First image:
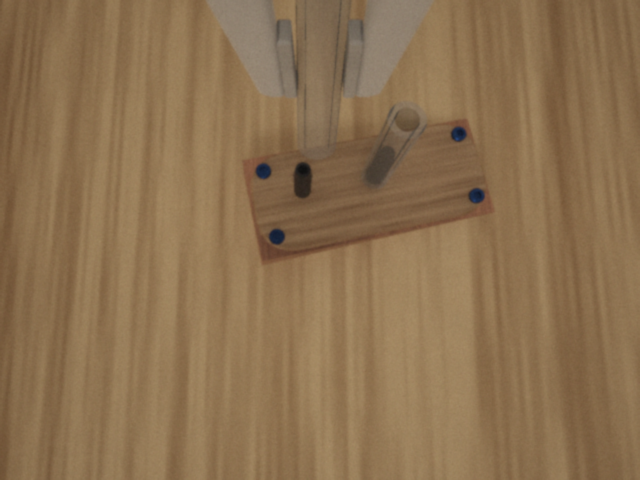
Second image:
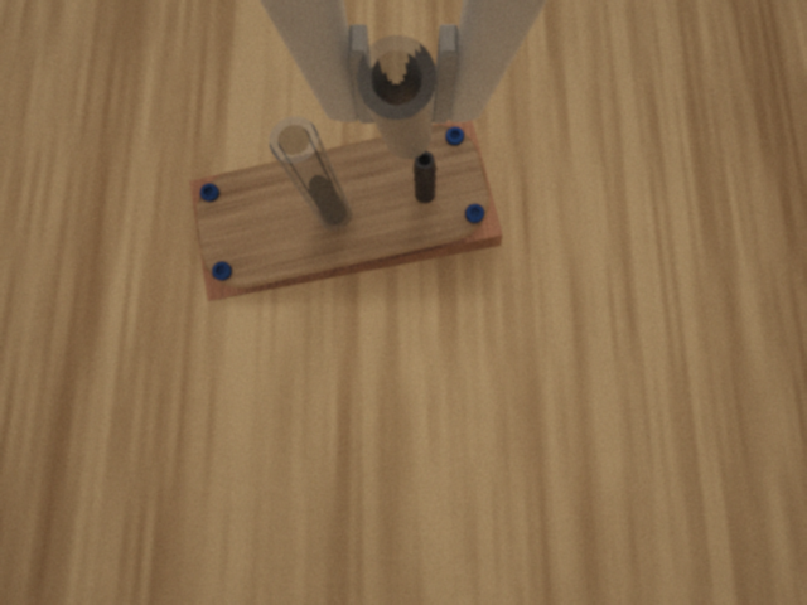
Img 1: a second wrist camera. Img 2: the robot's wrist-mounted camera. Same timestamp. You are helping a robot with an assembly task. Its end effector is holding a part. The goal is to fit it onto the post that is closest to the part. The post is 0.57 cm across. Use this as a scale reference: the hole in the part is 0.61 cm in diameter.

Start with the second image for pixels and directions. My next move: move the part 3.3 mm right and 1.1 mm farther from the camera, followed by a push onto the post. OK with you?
No. Swing the part's back end 19 degrees farther from the camera, pivoting on its leading end. Then make that move, and guide it straight on.

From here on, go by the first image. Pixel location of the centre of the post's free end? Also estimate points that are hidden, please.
(303, 169)

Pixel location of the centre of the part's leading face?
(316, 145)

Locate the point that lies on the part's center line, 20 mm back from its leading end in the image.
(319, 76)

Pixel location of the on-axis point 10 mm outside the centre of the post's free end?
(303, 156)

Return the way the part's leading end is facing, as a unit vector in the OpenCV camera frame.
[-0.04, 0.48, 0.88]

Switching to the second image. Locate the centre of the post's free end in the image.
(424, 159)

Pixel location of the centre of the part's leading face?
(407, 134)

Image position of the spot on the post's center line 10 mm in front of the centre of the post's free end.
(424, 137)

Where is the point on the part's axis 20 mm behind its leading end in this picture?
(403, 113)

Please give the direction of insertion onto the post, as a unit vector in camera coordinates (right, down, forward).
[0.05, 0.17, 0.98]

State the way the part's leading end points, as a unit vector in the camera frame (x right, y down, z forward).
[0.04, -0.17, 0.98]

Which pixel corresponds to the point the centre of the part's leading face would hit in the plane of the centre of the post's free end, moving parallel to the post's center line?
(410, 165)

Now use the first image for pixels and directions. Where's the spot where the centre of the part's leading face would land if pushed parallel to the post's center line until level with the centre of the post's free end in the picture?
(314, 165)

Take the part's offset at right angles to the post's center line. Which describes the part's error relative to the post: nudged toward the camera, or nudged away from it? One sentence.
It's nudged away from the camera.

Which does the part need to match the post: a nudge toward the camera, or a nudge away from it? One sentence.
It needs a nudge toward the camera.

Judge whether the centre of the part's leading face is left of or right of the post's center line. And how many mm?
3.1 mm right

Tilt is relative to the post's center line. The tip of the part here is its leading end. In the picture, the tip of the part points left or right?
right

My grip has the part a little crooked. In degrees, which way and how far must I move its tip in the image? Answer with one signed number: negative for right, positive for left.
2°
